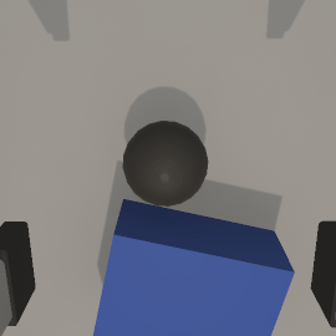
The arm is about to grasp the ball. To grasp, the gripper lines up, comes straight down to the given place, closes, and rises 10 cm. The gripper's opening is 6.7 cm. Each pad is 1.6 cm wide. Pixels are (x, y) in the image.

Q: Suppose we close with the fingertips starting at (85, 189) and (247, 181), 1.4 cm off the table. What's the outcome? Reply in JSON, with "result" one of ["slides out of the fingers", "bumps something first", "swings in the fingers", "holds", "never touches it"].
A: {"result": "holds"}
